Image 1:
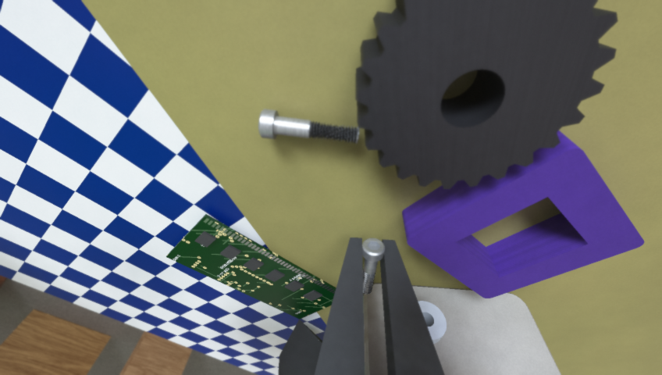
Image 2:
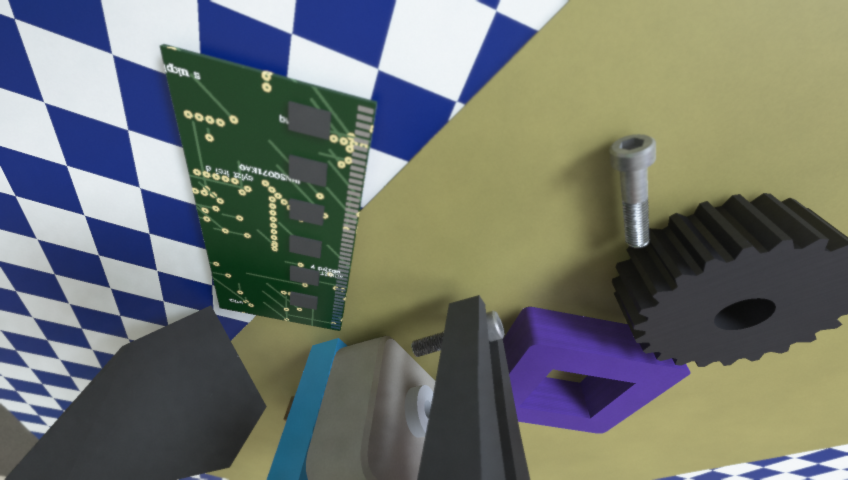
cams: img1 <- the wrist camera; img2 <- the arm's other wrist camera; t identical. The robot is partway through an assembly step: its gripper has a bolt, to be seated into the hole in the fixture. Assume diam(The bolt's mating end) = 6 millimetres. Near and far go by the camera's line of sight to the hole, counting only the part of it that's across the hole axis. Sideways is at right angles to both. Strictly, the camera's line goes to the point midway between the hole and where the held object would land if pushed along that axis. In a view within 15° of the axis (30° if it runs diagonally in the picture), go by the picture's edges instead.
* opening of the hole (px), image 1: [426, 319]
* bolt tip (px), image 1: [365, 289]
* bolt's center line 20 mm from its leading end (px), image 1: [370, 263]
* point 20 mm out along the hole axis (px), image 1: [438, 298]
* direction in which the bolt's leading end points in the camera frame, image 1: [-0.02, 0.80, 0.60]
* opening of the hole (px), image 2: [428, 409]
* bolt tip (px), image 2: [415, 348]
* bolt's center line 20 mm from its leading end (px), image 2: [467, 333]
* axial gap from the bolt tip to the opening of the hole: 10.1 mm
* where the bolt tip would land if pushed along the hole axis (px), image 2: [391, 354]
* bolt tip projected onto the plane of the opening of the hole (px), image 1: [364, 299]
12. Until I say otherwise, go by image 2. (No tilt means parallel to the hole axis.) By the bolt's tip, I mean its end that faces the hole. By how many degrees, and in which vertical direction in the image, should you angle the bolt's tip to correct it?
2° up
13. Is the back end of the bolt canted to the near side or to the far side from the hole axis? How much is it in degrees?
2° to the far side
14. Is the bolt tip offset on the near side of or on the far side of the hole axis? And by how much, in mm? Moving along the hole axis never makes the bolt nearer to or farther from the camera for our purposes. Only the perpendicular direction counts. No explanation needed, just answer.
21.9 mm to the near side
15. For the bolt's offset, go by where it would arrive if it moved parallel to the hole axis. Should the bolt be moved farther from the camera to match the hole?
Yes
